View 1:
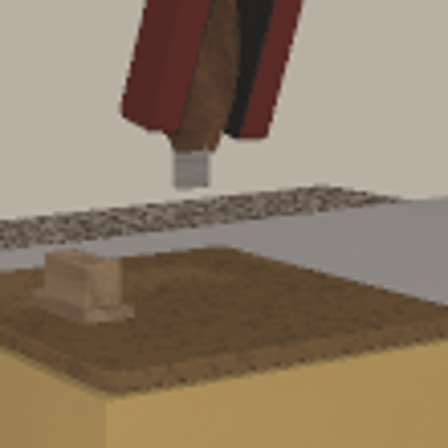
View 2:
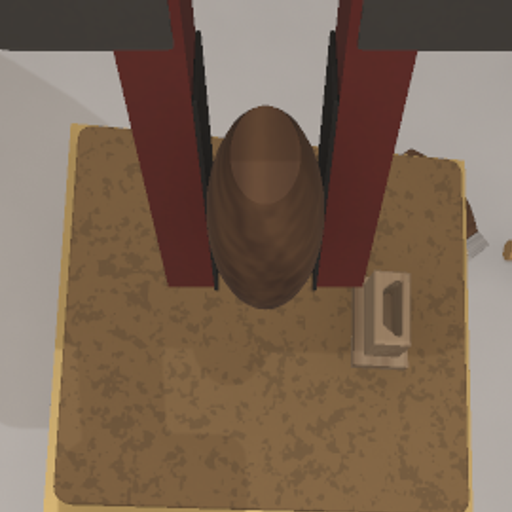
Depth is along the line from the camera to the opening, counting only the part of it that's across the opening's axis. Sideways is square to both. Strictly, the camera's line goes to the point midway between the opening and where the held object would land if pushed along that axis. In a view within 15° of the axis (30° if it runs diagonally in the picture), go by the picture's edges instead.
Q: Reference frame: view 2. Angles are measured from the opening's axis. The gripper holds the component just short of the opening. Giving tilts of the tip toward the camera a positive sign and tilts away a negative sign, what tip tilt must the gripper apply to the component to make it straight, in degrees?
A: +12°
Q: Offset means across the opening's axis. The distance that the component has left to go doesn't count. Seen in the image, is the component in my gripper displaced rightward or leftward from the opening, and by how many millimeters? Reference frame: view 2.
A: Leftward, 23.0 mm
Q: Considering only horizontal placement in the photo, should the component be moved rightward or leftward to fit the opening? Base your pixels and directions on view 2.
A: It should be moved rightward.
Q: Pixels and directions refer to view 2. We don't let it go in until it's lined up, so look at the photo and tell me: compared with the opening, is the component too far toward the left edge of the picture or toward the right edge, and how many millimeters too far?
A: Toward the left edge, 23.0 mm
